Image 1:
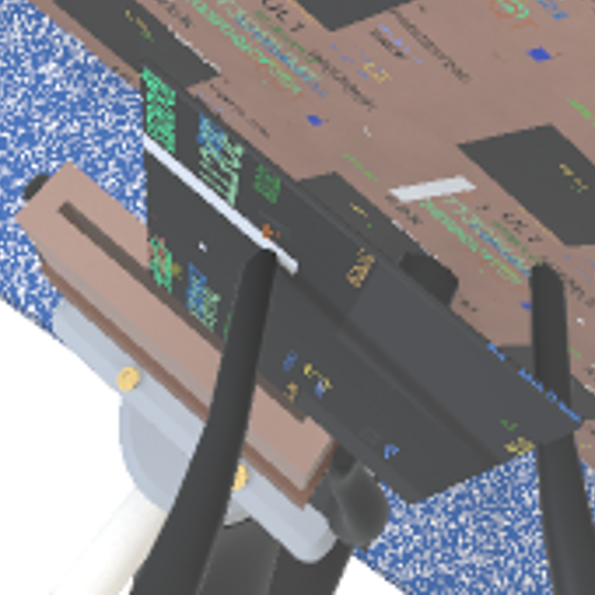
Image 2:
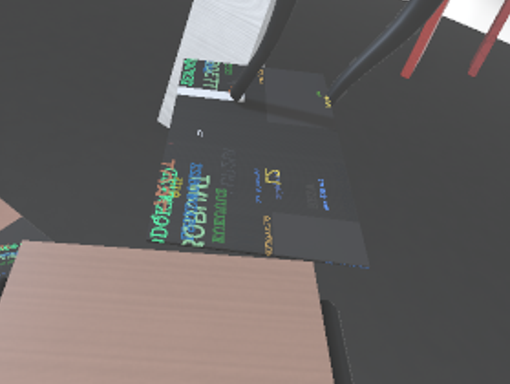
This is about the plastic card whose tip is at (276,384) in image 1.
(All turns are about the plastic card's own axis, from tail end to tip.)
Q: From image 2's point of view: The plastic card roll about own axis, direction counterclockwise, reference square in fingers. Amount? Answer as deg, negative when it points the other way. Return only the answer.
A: +32
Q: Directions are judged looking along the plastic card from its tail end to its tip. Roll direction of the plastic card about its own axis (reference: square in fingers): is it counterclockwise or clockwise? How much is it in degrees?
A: clockwise, 32°
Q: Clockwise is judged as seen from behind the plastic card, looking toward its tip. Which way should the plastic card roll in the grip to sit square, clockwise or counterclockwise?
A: counterclockwise
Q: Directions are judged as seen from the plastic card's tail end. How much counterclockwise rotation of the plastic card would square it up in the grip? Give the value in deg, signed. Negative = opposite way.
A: +32
